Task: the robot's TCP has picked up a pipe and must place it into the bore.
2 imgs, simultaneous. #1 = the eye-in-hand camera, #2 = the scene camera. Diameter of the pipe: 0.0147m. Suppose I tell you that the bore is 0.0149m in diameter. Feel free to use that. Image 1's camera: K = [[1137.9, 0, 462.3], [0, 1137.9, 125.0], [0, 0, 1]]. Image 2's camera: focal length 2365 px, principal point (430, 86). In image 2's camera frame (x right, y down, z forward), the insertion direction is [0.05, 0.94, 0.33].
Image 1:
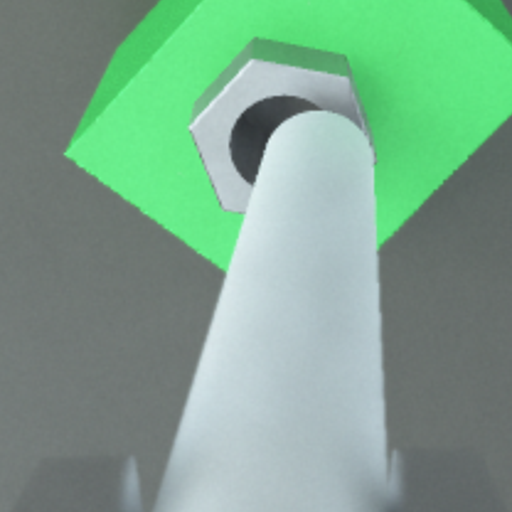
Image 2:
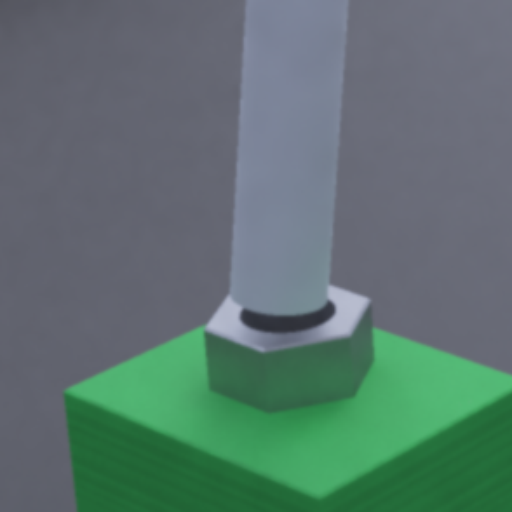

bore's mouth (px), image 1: (284, 146)
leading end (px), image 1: (318, 163)
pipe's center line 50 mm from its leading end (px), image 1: (299, 311)
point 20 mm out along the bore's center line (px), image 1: (282, 208)
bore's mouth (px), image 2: (287, 312)
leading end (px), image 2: (278, 296)
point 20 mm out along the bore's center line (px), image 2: (278, 190)
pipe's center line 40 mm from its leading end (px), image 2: (294, 39)
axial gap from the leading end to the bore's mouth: 5 mm
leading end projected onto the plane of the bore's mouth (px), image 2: (281, 325)
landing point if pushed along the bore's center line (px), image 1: (318, 150)
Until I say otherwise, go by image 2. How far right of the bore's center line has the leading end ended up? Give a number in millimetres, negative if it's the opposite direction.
-1
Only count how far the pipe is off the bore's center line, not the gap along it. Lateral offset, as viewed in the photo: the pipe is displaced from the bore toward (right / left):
Left
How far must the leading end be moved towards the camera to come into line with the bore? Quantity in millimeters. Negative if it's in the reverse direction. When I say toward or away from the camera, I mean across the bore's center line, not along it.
-5
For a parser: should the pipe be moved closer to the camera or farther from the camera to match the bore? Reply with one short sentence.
It should be moved farther from the camera.
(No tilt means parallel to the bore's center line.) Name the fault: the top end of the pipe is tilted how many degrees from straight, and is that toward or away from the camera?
2 degrees away from the camera
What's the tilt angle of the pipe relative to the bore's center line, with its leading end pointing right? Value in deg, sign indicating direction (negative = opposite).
-8
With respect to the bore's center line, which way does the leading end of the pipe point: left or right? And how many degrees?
left, 8 degrees
